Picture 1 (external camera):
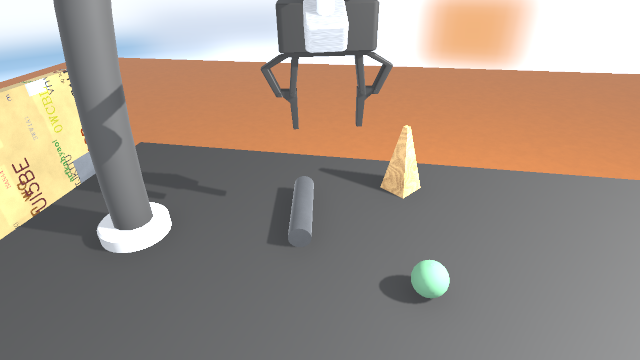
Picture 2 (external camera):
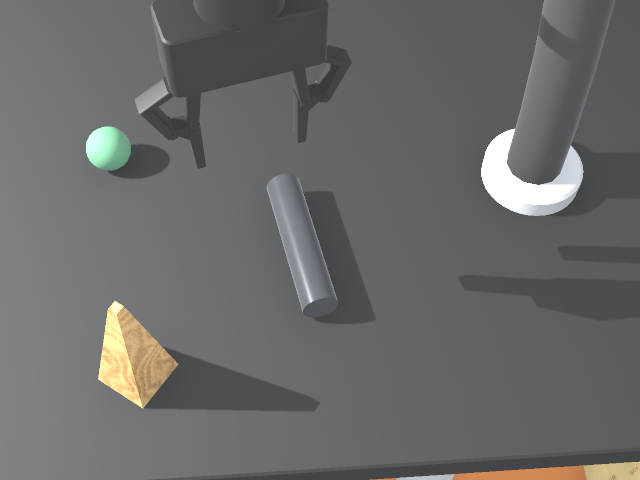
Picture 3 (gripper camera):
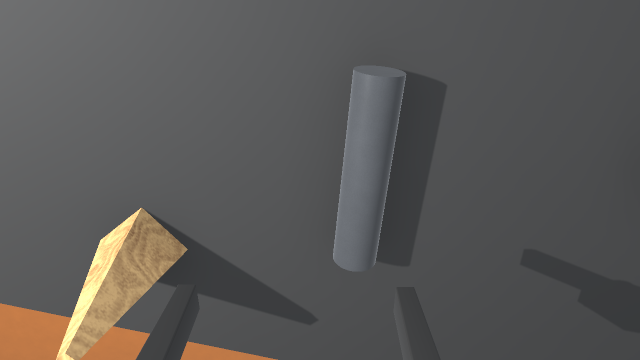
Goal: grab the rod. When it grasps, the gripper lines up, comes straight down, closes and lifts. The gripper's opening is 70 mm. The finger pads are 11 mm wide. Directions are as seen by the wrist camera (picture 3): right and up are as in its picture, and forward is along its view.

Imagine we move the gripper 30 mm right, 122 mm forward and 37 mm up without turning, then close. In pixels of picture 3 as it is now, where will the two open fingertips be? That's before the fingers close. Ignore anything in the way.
(298, 187) and (407, 188)

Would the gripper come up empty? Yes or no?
No
